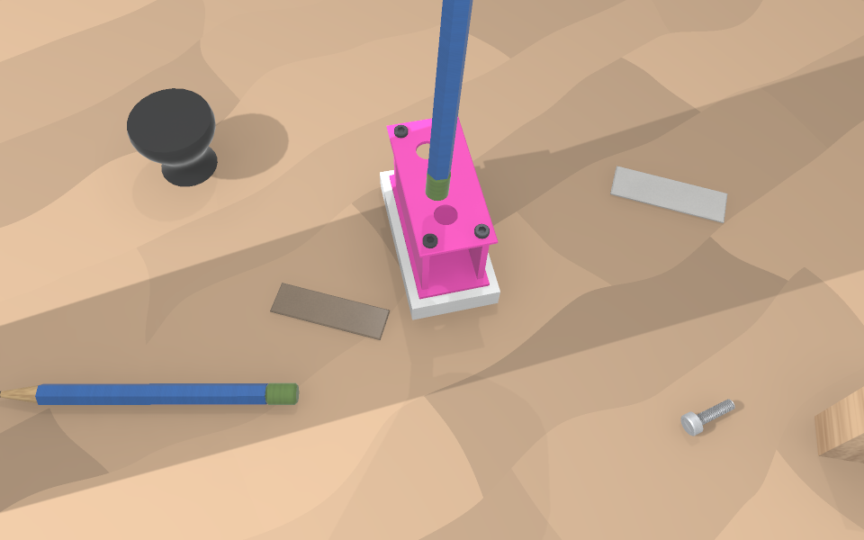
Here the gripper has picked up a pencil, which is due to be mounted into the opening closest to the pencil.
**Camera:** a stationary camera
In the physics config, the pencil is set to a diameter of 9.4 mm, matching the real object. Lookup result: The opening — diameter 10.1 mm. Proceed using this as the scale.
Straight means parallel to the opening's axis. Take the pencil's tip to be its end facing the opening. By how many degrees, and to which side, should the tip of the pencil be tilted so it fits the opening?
2° to the right
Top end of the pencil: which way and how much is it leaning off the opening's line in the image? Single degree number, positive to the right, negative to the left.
2°
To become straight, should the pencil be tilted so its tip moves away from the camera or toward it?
It should be tilted so its tip moves away from the camera.
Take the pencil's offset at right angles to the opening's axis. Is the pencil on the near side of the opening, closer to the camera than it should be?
No
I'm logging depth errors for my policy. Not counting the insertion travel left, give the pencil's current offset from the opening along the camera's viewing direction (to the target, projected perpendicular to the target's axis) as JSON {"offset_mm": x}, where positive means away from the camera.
{"offset_mm": 1.7}
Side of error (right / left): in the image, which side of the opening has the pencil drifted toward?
Left
